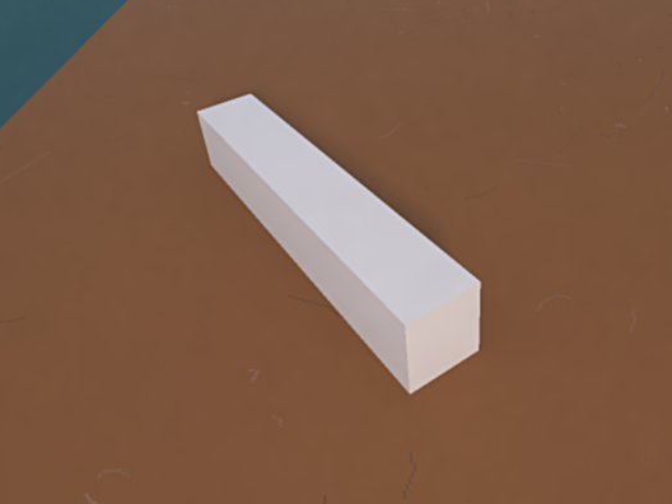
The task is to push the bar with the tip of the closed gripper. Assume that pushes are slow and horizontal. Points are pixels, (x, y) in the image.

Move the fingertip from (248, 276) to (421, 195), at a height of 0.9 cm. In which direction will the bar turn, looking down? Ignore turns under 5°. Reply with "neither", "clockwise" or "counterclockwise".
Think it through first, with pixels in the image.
In the image, it goes mostly right.
The center of mass is at (311, 208). Projected to the push's height, it's at (313, 220).
The push's line passes below the center of mass.
Pushing right, below the center of mass, turns it counterclockwise.
Answer: counterclockwise
